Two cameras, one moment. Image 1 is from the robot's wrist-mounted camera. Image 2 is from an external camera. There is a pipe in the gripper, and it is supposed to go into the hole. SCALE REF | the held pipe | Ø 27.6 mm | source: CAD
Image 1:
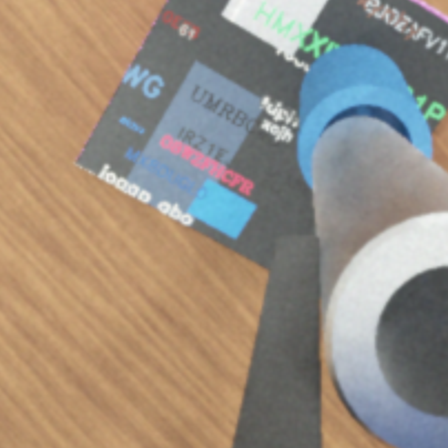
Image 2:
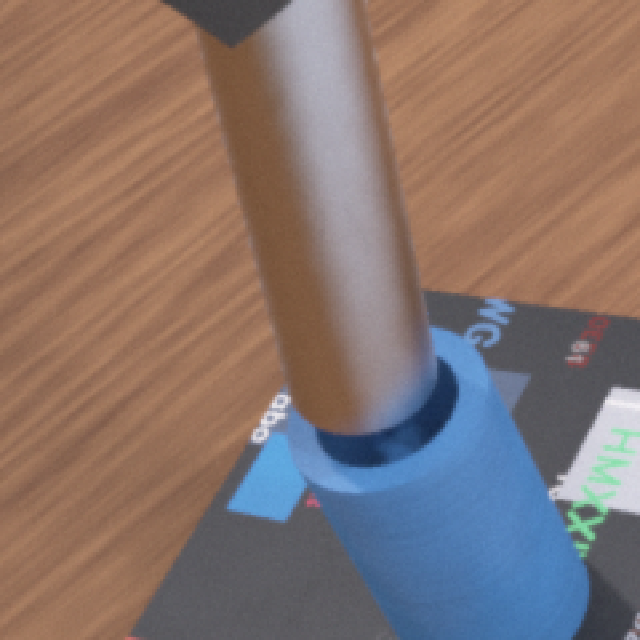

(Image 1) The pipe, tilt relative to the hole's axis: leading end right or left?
left
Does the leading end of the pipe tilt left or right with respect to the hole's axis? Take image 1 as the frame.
left
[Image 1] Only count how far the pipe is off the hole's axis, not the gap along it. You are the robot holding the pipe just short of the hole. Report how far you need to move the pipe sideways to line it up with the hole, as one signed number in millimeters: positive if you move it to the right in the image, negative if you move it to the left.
+2.2 mm
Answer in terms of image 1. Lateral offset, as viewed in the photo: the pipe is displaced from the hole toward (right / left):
Left
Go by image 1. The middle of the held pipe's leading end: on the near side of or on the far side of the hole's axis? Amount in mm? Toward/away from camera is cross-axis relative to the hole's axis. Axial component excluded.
far side, 1.4 mm
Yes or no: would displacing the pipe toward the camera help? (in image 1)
Yes
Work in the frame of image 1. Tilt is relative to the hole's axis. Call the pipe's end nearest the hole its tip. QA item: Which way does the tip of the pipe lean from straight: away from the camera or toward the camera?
The tip leans 12° away from the camera.
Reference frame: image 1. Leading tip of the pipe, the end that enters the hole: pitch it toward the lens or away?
Toward the lens
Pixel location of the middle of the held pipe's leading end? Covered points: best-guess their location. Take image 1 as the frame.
[360, 164]
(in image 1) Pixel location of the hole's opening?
[365, 150]
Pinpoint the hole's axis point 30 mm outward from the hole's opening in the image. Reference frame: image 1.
[373, 189]
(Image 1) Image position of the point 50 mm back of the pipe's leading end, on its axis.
[378, 199]
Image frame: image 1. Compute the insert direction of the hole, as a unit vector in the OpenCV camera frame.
[0.00, -0.23, 0.97]
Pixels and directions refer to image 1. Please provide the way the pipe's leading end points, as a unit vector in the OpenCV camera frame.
[-0.01, -0.02, 1.00]
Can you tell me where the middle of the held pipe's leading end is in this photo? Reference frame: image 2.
[362, 377]
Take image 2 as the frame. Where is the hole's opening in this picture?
[386, 407]
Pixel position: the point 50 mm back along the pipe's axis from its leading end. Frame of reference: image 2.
[316, 172]
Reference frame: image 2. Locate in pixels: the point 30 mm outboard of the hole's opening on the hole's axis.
[325, 296]
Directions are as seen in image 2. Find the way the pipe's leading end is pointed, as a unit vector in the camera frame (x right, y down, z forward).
[0.17, 0.75, 0.63]
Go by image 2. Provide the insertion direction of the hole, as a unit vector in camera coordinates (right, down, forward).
[0.37, 0.71, 0.59]
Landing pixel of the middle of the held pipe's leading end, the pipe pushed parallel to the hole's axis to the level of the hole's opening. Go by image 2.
[376, 402]
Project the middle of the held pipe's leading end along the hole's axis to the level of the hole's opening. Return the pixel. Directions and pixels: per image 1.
[358, 156]
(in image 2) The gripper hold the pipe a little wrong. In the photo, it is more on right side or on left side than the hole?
Left side
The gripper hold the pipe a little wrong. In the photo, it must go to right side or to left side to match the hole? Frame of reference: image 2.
Right side
